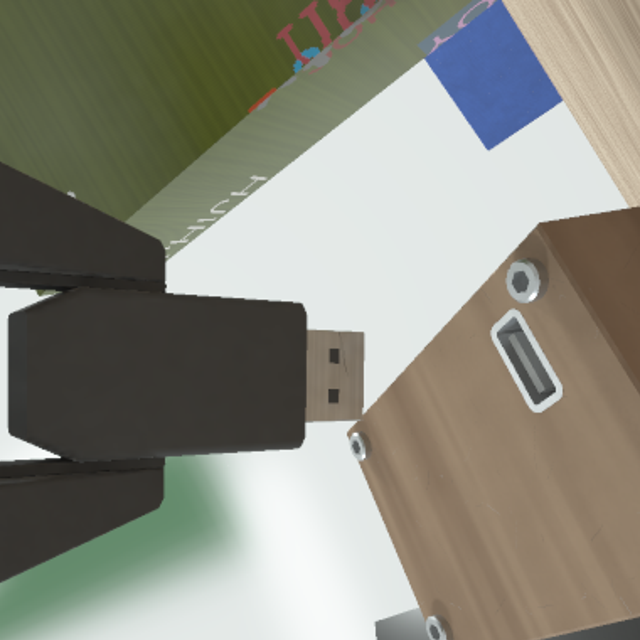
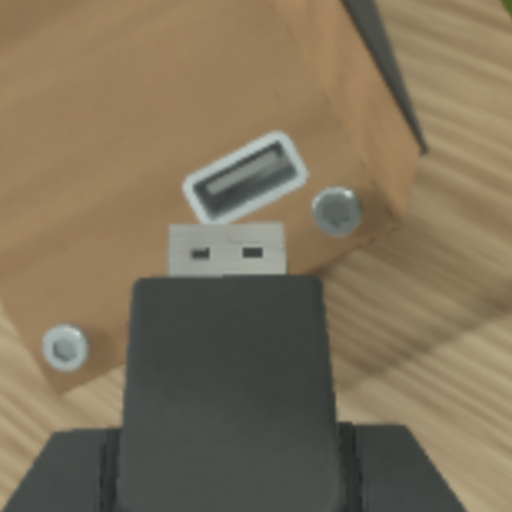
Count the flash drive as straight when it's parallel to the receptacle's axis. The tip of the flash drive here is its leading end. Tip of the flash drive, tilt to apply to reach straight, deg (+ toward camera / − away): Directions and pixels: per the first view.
18°
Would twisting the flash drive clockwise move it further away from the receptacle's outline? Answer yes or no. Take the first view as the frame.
Yes
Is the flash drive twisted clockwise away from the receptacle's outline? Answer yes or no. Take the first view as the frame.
Yes
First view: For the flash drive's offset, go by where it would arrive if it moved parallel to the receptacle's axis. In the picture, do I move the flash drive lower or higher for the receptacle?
Move it lower in the picture.
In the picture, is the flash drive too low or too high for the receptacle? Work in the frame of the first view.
It's too high in the picture.
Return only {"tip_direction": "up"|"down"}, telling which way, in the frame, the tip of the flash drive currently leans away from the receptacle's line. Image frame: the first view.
{"tip_direction": "down"}
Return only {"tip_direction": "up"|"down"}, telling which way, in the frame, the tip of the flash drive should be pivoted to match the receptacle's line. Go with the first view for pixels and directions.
{"tip_direction": "up"}
